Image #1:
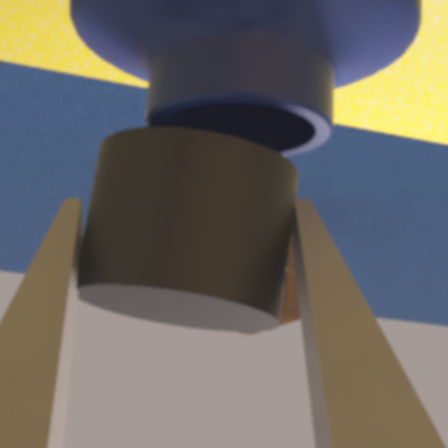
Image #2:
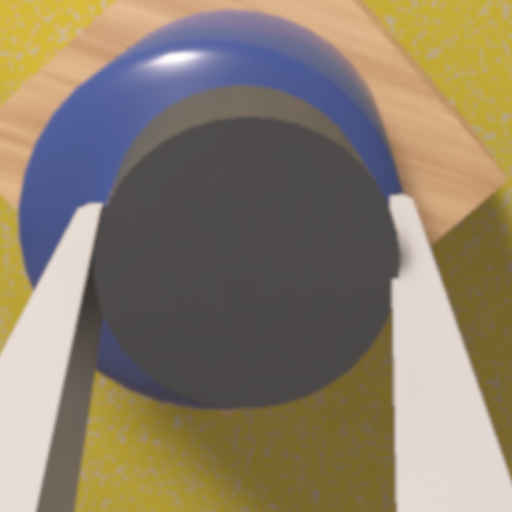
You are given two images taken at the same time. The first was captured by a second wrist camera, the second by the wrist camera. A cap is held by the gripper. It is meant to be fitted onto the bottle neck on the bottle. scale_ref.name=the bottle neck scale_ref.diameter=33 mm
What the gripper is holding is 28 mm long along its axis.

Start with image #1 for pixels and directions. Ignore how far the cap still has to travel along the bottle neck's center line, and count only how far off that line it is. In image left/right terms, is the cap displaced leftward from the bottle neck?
Yes
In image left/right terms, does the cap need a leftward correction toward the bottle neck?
No
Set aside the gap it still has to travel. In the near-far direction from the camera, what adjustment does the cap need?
Move it nearer the camera.
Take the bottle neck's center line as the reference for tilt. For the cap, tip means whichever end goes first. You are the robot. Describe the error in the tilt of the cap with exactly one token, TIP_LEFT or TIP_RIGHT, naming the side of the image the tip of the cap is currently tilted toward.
TIP_RIGHT
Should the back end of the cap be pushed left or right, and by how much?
Right, 5.4°
